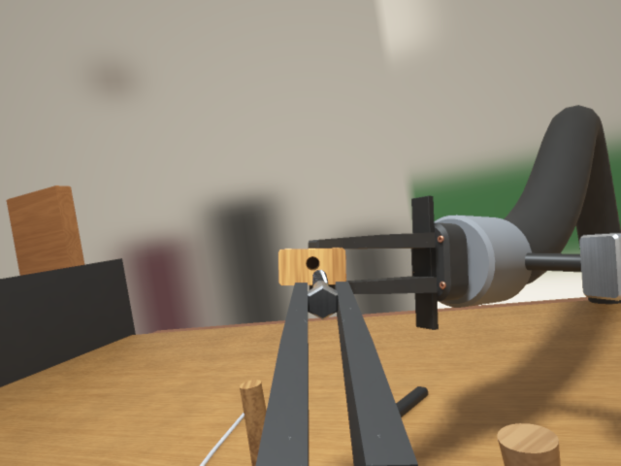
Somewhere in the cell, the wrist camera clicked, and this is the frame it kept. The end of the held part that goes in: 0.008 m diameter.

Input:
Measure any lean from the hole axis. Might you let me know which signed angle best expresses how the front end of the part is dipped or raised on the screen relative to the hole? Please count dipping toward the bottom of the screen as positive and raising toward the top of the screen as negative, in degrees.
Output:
-9°
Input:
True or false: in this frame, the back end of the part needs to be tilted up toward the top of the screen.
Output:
True
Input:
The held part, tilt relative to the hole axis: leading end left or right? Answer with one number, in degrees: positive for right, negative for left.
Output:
0
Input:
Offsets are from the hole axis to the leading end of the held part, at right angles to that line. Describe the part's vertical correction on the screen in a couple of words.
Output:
Move it up
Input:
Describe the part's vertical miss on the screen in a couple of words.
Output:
Too far down
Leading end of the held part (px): (319, 276)
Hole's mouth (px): (312, 263)
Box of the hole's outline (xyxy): [305, 256, 319, 270]
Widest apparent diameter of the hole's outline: 14 px
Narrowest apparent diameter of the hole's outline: 14 px
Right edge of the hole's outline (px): (319, 263)
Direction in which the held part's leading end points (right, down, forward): [0.00, -0.10, 1.00]
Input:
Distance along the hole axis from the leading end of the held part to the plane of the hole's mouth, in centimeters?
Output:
Hard to tell from nearly end-on: probably 0.90 to 3.50 cm. A side view would settle it.
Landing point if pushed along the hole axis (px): (318, 274)
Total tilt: 9°
